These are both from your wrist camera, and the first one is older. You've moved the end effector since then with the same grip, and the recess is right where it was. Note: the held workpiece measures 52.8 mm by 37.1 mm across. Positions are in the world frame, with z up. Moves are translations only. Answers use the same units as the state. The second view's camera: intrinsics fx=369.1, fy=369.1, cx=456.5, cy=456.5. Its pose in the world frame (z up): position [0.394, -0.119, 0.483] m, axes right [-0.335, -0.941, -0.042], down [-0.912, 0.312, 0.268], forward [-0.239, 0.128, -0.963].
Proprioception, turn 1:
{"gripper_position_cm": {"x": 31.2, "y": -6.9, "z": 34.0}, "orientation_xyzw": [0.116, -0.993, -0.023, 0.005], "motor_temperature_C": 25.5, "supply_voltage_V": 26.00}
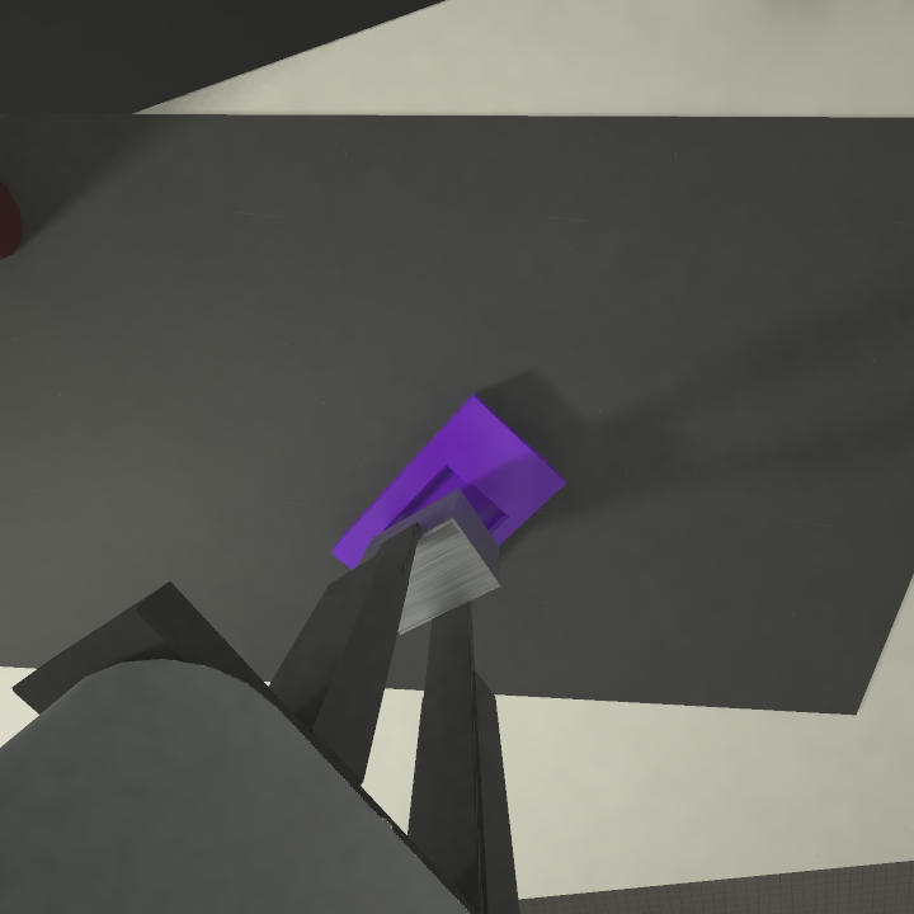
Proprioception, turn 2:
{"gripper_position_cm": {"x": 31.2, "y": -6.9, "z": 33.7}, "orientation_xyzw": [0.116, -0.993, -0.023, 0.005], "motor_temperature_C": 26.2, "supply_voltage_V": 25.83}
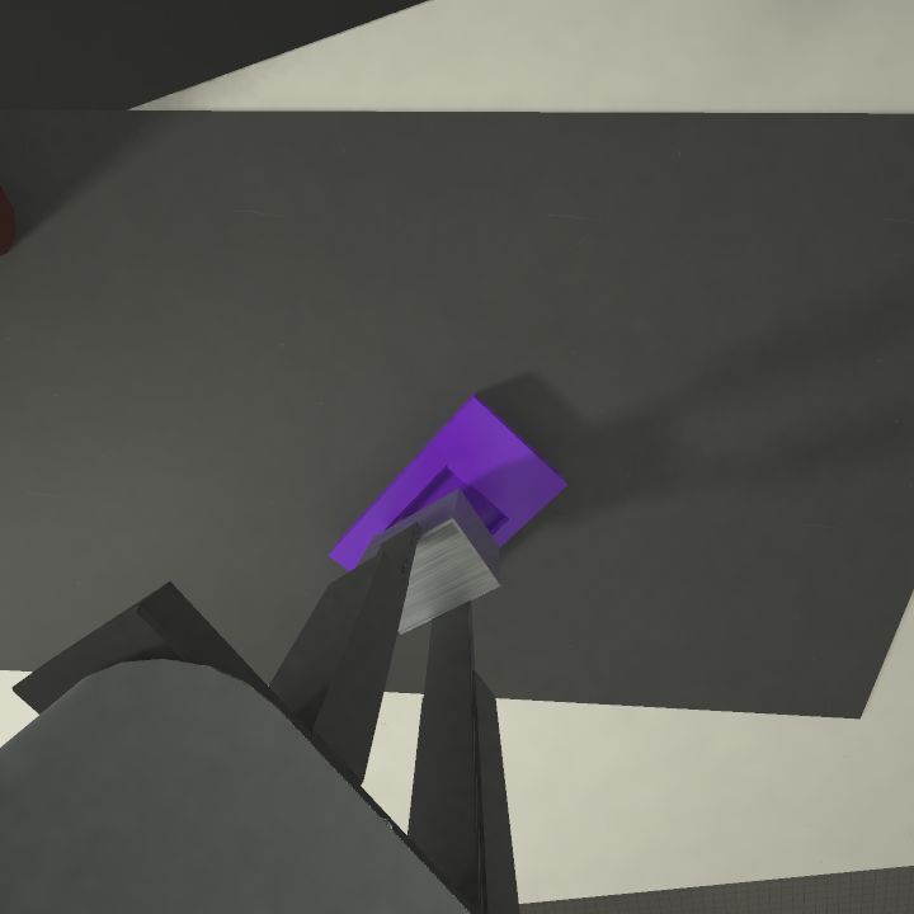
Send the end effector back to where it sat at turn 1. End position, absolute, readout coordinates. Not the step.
{"x": 31.2, "y": -6.9, "z": 34.0}
